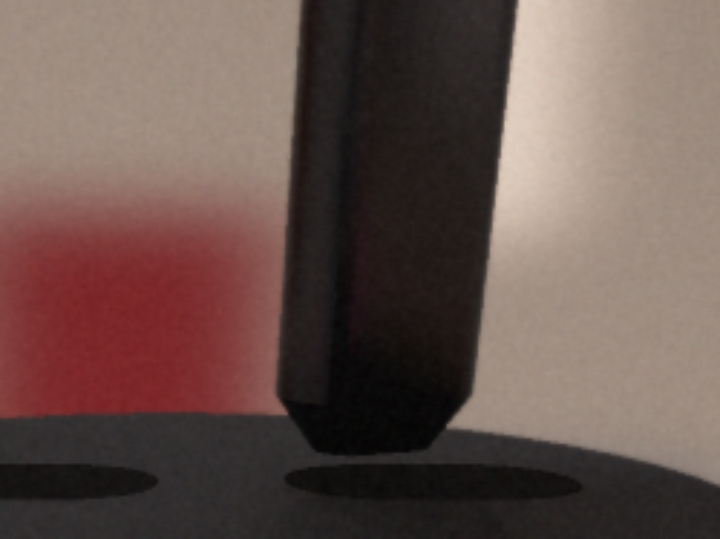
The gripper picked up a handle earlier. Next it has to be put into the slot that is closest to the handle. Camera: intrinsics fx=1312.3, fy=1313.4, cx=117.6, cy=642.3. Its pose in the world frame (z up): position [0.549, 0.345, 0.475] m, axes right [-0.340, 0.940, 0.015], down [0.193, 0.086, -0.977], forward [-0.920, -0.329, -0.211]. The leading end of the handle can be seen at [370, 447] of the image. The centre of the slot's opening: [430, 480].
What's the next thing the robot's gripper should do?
Roll the handle 26° clockwise, as seen from its rear end. Shift the handle 5 mm right. Then slide it straight in.
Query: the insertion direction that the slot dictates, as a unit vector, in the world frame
[-0.10, -0.02, -0.99]
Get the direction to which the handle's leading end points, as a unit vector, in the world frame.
[-0.12, -0.05, -0.99]
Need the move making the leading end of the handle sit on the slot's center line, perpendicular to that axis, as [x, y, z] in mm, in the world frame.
[-1.6, 4.4, 0.1]
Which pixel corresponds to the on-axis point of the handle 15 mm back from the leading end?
[389, 236]
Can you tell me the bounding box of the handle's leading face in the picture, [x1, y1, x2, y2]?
[312, 439, 427, 456]
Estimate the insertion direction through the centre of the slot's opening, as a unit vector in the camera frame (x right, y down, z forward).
[0.00, 0.95, 0.31]
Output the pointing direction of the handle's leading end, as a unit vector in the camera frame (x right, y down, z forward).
[-0.02, 0.94, 0.34]
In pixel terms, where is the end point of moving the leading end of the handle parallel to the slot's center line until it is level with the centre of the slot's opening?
[368, 480]
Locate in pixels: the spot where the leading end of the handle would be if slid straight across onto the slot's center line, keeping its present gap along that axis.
[433, 447]
